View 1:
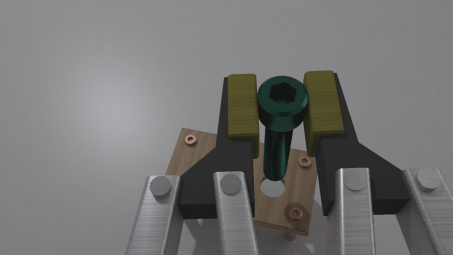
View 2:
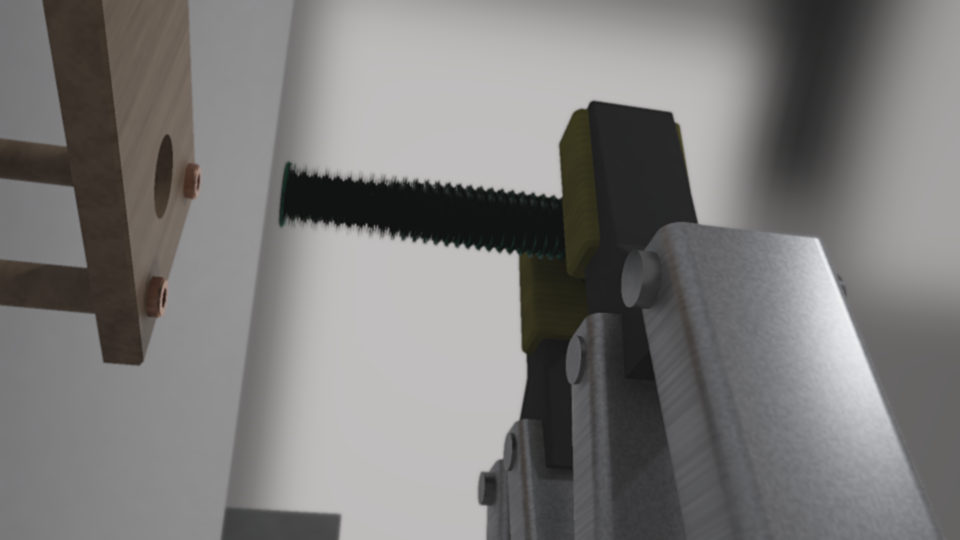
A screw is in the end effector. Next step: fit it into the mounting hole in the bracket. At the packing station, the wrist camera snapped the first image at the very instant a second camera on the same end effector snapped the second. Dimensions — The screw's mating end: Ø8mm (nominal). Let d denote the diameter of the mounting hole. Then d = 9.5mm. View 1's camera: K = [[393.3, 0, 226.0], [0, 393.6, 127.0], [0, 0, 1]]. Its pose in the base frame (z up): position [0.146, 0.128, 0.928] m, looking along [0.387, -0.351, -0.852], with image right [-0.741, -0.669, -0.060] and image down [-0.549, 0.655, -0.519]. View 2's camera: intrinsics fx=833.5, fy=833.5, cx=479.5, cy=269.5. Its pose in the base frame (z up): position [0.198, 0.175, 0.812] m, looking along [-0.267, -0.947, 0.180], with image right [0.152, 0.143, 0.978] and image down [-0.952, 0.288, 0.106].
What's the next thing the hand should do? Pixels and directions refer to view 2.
It's lined up and straight, so slide it straight in.
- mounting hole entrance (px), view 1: [272, 185]
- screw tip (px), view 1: [274, 171]
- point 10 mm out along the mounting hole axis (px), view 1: [274, 173]
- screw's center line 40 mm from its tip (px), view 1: [281, 104]
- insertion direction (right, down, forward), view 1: [0.06, 0.52, 0.85]
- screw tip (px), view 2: [282, 194]
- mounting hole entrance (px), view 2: [163, 176]
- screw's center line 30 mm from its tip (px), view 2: [536, 225]
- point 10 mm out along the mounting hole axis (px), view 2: [256, 187]
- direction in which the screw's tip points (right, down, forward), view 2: [-0.98, -0.11, -0.18]
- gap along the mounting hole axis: 13 mm
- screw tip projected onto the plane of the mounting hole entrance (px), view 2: [163, 180]
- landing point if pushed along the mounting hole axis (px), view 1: [273, 186]
